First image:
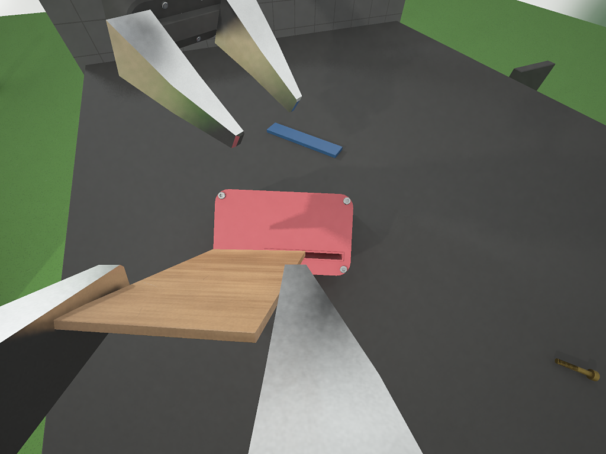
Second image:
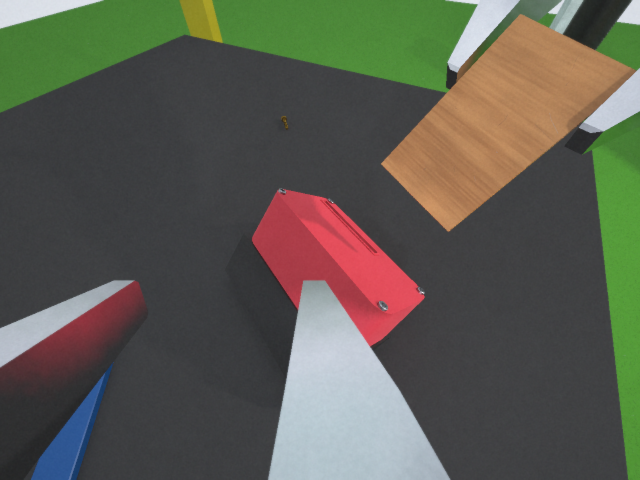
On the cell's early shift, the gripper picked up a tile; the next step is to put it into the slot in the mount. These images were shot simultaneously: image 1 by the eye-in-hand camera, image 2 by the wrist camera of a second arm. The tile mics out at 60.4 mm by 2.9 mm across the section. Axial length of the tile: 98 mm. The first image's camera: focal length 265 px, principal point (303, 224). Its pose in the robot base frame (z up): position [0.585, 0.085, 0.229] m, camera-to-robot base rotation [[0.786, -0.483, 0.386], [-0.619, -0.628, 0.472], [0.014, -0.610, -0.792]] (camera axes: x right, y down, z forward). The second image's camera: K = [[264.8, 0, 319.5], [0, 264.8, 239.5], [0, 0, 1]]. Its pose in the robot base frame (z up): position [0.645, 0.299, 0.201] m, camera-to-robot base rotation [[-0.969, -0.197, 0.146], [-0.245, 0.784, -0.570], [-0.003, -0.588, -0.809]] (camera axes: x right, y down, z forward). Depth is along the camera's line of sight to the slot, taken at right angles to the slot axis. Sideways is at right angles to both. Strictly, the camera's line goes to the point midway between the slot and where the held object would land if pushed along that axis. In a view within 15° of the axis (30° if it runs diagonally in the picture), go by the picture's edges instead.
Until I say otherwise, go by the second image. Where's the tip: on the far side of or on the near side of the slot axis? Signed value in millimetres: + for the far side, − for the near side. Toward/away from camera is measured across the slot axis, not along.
-18.4
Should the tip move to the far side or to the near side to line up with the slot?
far side
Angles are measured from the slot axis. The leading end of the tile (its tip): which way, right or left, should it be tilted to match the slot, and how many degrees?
Right, 8°
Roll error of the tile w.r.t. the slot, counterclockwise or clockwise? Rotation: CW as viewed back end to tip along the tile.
counterclockwise
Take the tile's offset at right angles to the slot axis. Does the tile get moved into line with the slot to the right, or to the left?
left
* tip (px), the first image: (258, 252)
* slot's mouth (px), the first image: (303, 255)
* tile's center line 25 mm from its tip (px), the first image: (244, 262)
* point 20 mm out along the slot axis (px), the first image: (303, 258)
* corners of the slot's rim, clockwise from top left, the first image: (265, 250), (342, 253), (342, 259), (264, 256)
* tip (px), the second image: (412, 195)
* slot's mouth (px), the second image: (348, 224)
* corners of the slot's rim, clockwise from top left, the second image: (322, 200), (326, 200), (377, 252), (374, 252)
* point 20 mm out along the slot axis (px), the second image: (363, 203)
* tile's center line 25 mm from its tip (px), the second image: (445, 164)
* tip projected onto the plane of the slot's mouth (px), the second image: (368, 250)
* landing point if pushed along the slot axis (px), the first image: (268, 244)
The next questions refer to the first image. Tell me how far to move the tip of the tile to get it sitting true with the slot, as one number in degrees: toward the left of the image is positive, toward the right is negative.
7°
